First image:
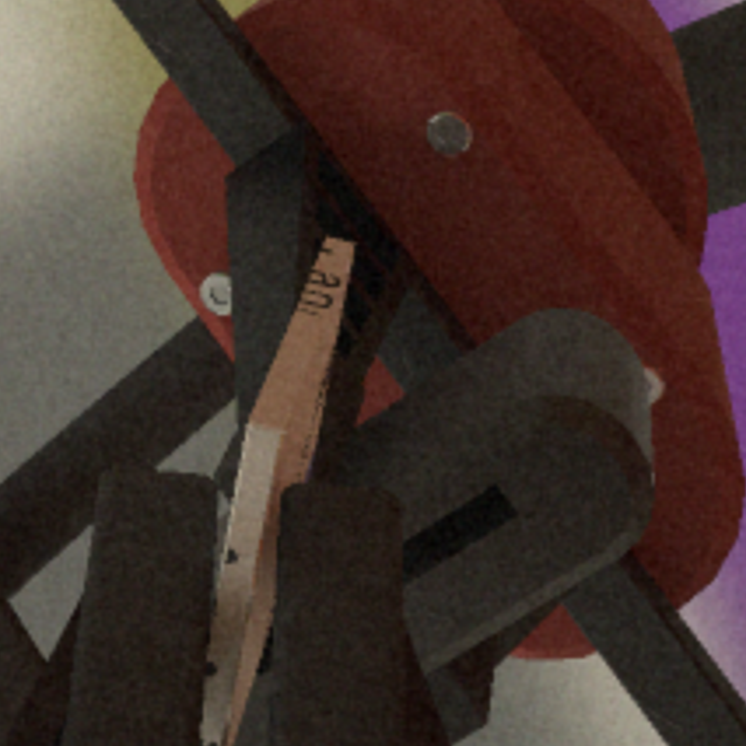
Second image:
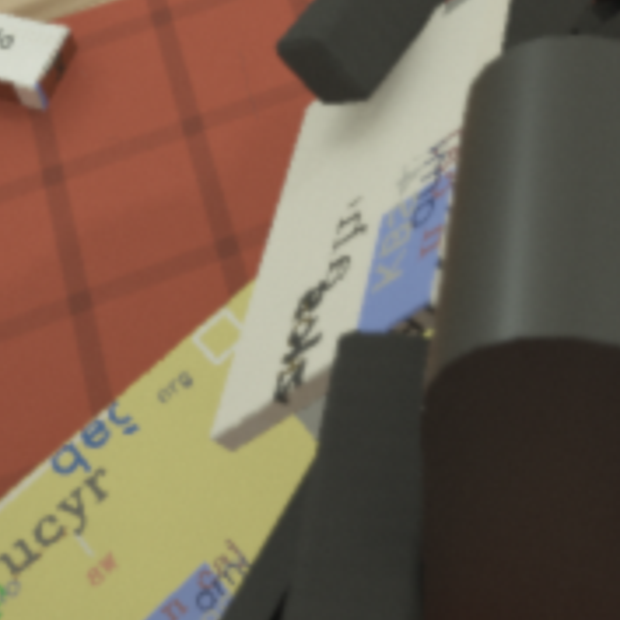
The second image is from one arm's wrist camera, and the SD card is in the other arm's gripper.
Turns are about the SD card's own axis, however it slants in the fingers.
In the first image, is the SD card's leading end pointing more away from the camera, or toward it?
away
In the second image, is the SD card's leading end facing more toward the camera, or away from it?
toward
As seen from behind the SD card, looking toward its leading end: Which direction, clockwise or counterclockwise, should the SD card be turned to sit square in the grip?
counterclockwise
